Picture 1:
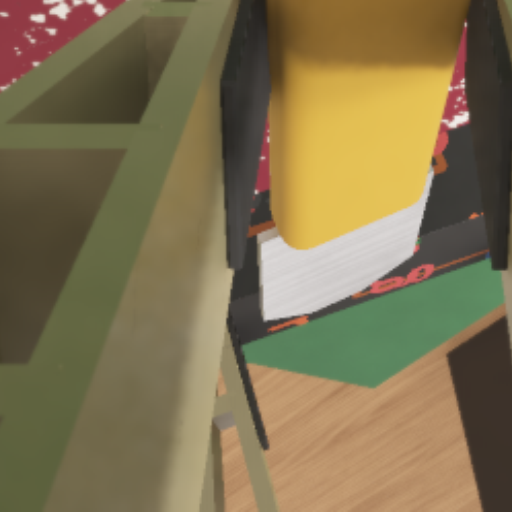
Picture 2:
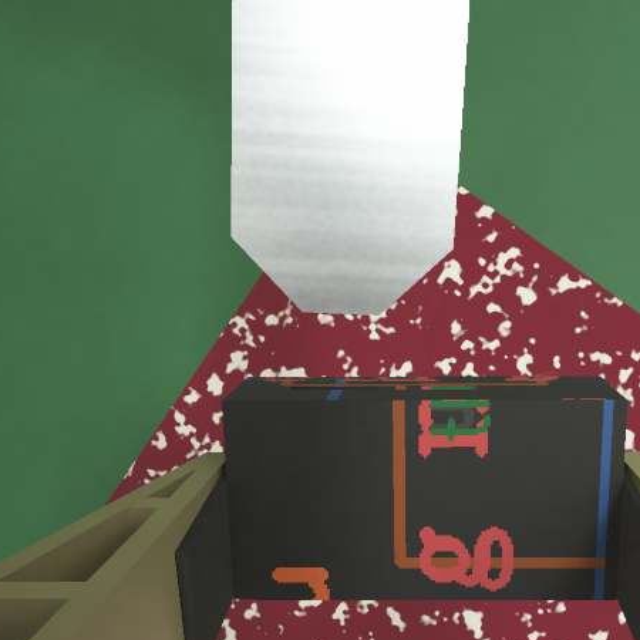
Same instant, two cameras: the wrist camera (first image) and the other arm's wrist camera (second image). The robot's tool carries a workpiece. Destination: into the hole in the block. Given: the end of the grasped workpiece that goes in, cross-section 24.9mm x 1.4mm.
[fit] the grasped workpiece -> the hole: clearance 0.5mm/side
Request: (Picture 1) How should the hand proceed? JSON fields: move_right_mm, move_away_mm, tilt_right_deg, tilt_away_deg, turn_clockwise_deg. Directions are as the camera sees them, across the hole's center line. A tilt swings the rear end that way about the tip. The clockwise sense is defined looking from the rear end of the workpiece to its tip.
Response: {"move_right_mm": -0.3, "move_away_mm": 17.2, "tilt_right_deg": -3, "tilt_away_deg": -1, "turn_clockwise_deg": 6}

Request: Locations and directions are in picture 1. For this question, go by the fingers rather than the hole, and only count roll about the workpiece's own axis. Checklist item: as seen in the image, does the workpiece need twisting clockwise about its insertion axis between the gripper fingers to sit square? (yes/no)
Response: Yes
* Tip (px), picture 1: (336,299)
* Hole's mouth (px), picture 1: (328,219)
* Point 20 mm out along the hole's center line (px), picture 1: (325,177)
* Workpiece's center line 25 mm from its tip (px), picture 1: (342,244)
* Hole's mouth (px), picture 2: (383,388)
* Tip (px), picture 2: (341,313)
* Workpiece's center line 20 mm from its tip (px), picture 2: (347,131)
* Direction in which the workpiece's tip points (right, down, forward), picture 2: [-0.06, 0.97, 0.24]
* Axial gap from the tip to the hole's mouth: 12 mm
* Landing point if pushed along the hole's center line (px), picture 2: (343,415)
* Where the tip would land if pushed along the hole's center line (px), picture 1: (337,320)

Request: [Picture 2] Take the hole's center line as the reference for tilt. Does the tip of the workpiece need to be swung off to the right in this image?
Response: Yes.

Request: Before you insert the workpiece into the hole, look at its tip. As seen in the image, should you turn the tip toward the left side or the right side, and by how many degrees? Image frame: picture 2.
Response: The right side, 3 degrees
